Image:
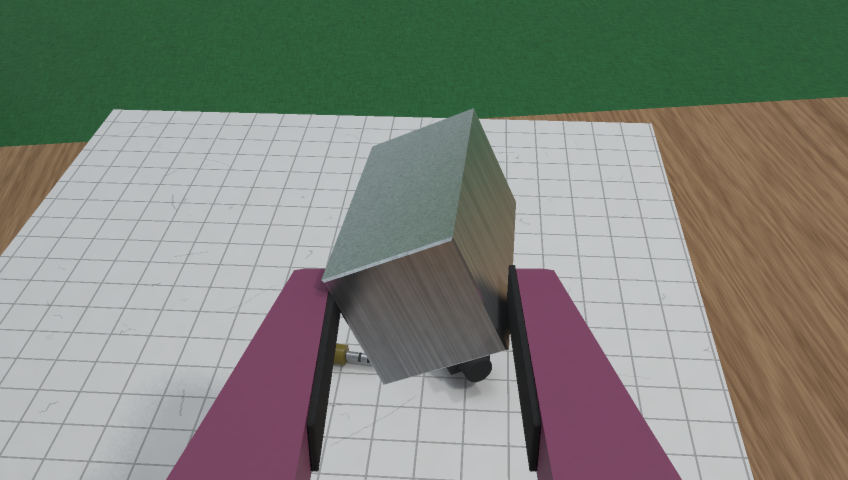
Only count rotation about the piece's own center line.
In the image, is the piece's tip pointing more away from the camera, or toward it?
away
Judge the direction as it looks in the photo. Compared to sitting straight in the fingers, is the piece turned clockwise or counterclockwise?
counterclockwise
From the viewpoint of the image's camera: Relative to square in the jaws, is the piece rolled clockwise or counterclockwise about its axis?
counterclockwise
